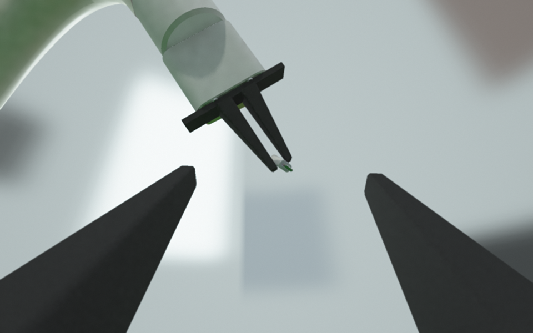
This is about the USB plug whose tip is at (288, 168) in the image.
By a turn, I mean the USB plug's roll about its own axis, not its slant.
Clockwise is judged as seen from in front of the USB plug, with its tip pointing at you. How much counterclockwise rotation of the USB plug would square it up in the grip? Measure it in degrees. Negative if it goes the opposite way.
-24.3
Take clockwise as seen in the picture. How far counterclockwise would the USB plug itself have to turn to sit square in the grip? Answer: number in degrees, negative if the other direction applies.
-24.3
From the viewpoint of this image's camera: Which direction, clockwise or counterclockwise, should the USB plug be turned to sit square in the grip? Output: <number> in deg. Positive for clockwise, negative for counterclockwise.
24.3
